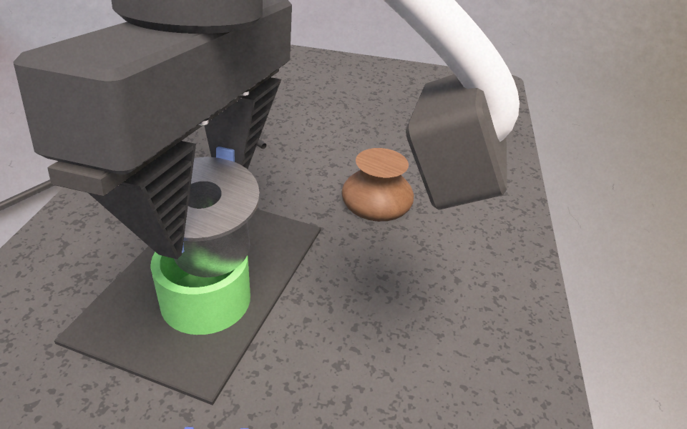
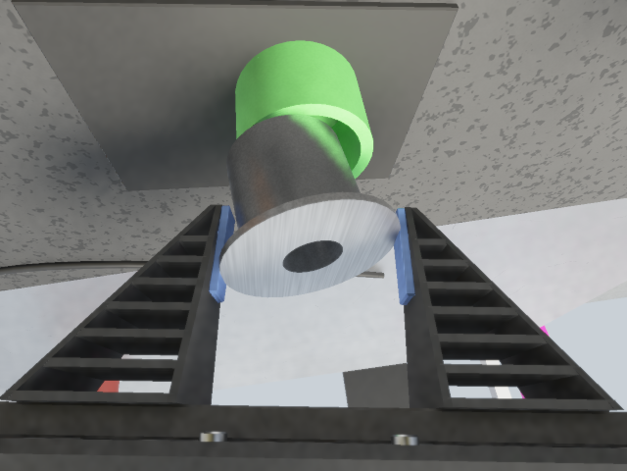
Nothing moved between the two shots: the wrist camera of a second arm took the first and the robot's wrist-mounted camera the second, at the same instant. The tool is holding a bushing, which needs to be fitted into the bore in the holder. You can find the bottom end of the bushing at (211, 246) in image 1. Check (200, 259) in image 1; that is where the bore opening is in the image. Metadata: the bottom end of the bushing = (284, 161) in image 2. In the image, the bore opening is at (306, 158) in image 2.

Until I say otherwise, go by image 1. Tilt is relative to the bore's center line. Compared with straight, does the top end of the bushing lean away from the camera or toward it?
toward
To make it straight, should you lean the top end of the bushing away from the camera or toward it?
away
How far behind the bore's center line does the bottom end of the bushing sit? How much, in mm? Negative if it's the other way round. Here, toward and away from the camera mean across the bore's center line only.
4.4
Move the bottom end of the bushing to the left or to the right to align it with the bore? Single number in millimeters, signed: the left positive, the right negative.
5.8
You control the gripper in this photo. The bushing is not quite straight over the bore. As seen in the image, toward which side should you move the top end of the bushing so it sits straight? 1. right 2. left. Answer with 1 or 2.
1
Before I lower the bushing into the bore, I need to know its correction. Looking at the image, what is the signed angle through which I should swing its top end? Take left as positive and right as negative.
-2°
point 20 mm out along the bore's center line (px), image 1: (195, 225)
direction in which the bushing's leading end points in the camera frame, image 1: [-0.06, 0.68, 0.73]
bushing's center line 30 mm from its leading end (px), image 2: (309, 244)
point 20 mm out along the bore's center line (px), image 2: (313, 211)
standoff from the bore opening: 2.6 mm
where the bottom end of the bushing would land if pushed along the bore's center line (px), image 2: (283, 154)
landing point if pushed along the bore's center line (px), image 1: (212, 250)
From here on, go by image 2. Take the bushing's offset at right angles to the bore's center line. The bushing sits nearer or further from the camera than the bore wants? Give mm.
Nearer, 2.9 mm.
